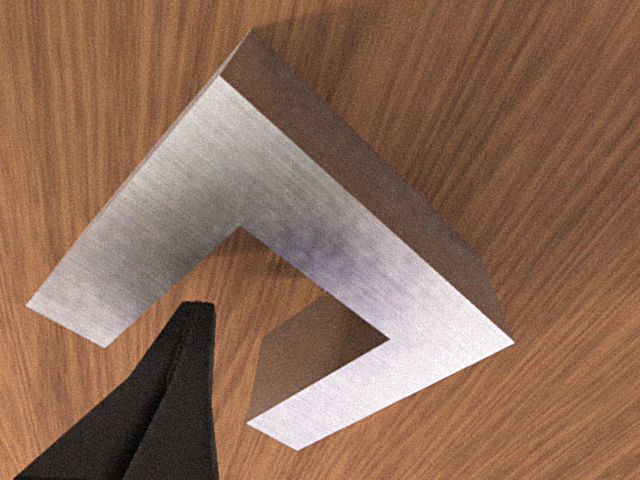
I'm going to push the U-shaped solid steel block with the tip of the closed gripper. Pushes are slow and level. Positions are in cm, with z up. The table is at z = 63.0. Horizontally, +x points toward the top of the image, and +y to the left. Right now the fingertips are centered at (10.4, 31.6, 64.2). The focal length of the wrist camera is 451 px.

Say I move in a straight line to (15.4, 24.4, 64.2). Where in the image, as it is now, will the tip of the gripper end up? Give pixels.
(493, 155)

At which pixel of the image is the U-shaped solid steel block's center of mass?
(295, 265)

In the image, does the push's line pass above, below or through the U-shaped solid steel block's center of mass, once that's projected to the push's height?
Through it

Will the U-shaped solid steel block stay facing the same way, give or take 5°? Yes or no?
Yes

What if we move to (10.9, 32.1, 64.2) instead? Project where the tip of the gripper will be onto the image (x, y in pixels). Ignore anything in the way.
(180, 294)
